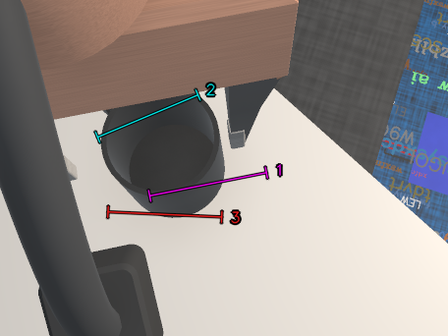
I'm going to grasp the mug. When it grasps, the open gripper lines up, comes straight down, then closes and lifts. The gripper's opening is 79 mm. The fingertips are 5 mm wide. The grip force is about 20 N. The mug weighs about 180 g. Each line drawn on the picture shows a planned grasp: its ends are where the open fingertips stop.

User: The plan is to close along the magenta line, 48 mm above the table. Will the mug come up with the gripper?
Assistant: No
